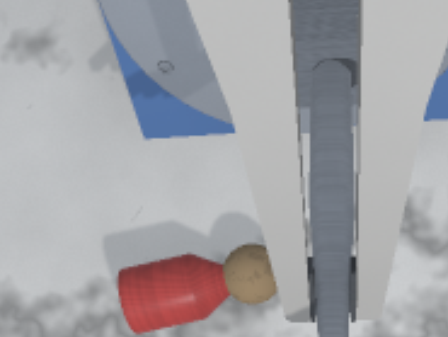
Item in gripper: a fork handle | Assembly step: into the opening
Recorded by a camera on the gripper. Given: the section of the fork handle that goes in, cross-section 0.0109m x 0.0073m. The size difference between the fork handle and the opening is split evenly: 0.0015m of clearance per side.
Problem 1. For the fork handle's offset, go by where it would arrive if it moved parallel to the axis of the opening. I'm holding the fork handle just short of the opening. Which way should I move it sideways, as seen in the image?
Right.

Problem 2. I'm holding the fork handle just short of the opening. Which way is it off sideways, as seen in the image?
Left.

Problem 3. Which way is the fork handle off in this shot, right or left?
It's off to the left.

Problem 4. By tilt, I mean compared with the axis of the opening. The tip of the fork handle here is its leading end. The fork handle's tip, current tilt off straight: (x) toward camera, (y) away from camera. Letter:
y

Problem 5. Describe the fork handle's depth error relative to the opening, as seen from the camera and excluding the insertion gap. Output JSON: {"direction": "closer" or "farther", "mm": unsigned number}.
{"direction": "closer", "mm": 2}

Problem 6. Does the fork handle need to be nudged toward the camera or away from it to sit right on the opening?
Away from it
